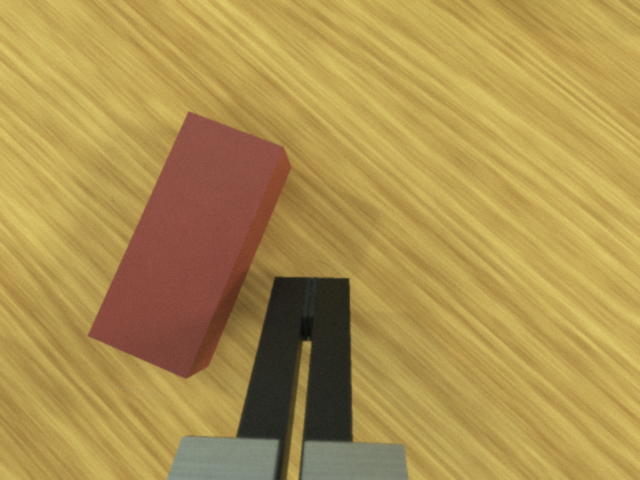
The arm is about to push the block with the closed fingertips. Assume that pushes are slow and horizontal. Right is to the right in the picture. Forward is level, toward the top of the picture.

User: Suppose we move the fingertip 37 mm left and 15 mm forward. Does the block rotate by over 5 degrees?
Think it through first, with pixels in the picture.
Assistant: The push goes from (312, 288) to (215, 247).
In the picture, it goes mostly left.
The center of mass is at (198, 243).
The push's line passes through the center of mass.
Pushing left, through the center of mass, slides it with almost no turn.
Answer: No.

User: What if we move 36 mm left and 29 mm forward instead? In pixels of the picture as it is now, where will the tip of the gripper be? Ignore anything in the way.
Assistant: (219, 213)
